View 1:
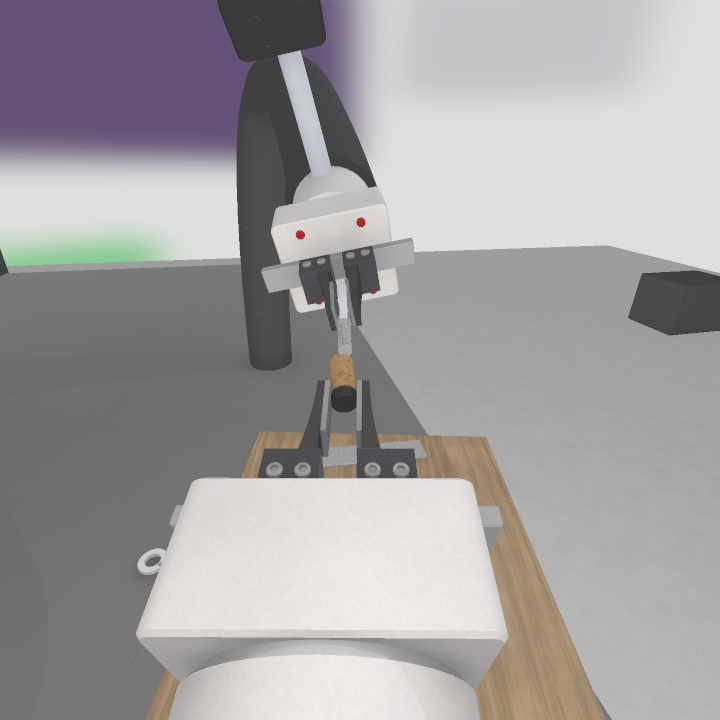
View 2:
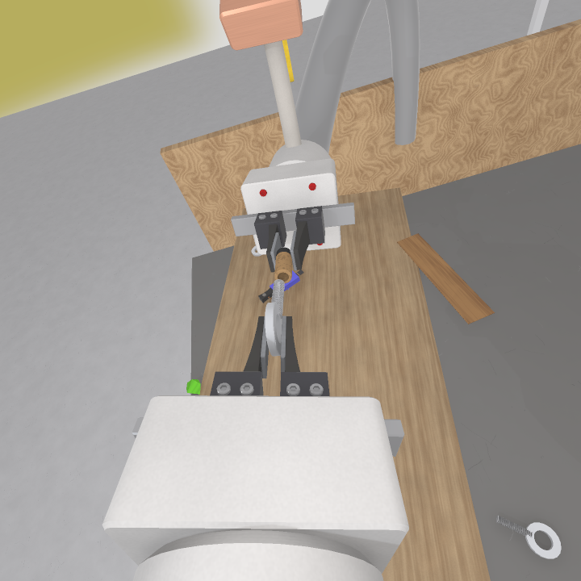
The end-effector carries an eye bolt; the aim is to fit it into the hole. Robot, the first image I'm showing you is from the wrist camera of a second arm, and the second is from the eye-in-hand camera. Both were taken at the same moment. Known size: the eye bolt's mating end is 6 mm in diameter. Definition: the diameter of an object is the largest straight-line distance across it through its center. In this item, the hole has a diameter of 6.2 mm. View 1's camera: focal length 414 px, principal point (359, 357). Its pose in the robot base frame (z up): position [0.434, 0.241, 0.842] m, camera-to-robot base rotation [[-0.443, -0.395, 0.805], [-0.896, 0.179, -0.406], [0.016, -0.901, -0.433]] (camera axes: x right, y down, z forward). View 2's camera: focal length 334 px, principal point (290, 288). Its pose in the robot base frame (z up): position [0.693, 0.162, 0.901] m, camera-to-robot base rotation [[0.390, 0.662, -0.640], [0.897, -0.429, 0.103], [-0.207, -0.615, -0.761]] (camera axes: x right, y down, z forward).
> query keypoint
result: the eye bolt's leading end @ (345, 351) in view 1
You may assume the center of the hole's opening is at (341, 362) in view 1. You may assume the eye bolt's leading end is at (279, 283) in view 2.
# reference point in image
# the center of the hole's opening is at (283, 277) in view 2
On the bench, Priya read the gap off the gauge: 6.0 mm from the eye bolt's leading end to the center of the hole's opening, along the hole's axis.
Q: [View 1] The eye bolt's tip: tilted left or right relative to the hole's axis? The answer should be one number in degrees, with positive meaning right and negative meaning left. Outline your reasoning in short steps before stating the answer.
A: Tip at (345, 351)
30 mm back along its center line: (343, 313)
If it were straight, that would be at (341, 312)
The difference has a component of 1.8 px right
At about 2.12 px/mm, that's 1.8 / 2.12 = 0.8 mm
Its rear end leans asin(0.8 / 30) = 2° that way, so its tip points left
Answer: -2
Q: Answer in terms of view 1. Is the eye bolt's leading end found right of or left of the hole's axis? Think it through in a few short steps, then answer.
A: Tip at (345, 351), hole at (341, 362)
Gap along the axis ≈ 6.0 mm
Pushed straight in, it lands at (346, 360)
Its miss has a component of 4.8 px right
Scale that way ≈ 2.47 px/mm
Offset = 4.8 / 2.47 = 1.9 mm
Answer: right
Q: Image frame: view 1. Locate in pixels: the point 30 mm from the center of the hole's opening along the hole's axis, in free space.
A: (338, 320)
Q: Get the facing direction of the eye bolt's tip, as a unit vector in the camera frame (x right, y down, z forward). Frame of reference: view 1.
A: [0.06, 0.61, -0.79]
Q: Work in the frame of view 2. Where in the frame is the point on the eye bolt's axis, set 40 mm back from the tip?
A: (273, 340)
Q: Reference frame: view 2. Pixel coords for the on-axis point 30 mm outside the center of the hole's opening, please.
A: (281, 314)
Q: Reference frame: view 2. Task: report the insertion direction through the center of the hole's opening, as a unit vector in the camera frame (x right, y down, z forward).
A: [0.01, -0.61, 0.79]
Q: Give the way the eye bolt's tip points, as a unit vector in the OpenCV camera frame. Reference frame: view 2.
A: [0.03, -0.63, 0.78]
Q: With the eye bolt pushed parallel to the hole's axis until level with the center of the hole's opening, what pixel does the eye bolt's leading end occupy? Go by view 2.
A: (279, 276)
